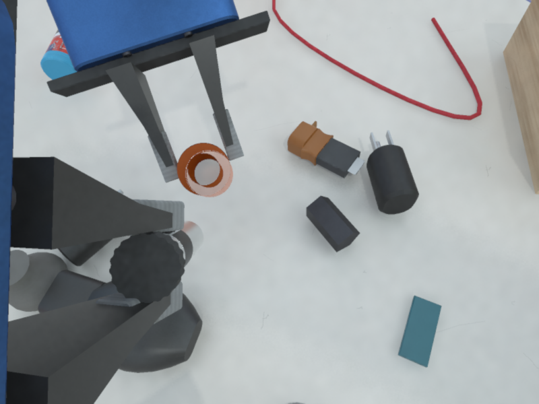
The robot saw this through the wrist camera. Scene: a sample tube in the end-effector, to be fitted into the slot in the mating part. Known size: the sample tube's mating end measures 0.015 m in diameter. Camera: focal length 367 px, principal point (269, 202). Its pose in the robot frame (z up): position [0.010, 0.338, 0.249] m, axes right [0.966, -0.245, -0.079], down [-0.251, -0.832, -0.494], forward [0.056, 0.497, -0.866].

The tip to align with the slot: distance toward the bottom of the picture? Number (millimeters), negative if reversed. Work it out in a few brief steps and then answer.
Tip at (186, 237), slot at (203, 169)
Gap along the axis ≈ 48.4 mm
Pushed straight in, it lands at (201, 230)
Its miss has a component of 61.4 px toward the bottom of the picture
Scale that way ≈ 1.78 px/mm
Offset = 61.4 / 1.78 = 34.5 mm
Final answer: -34.5
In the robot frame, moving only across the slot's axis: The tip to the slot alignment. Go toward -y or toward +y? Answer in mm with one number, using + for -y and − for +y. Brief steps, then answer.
Move to the right ≈ 1.3 mm, along [0.97, -0.22, -0.13]
Move toward the bottom of the picture ≈ -34.4 mm, along [-0.25, -0.84, -0.48]
y: 1.3 × -0.22 + -34.4 × -0.84 = 28.6 mm
Final answer: -28.6
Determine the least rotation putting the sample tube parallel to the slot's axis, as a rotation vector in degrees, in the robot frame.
[-3, 1, 0]
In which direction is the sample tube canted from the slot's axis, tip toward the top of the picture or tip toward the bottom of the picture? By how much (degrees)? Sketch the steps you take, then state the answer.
Tip at (186, 237)
50 mm back along its center line: (156, 260)
If it were straight, that would be at (156, 252)
The difference has a component of 8.1 px toward the bottom of the picture
At about 3.43 px/mm, that's 8.1 / 3.43 = 2.4 mm
Its tail end leans asin(2.4 / 50) = 3° that way, so its tip points toward the top of the picture
Final answer: Up, 3°
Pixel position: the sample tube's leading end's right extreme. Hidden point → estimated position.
(202, 237)
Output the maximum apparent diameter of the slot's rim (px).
32 px
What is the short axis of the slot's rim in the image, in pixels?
32 px
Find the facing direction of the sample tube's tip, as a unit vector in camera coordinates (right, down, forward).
[-0.05, -0.03, 1.00]
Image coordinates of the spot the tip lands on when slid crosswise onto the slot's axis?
(189, 157)
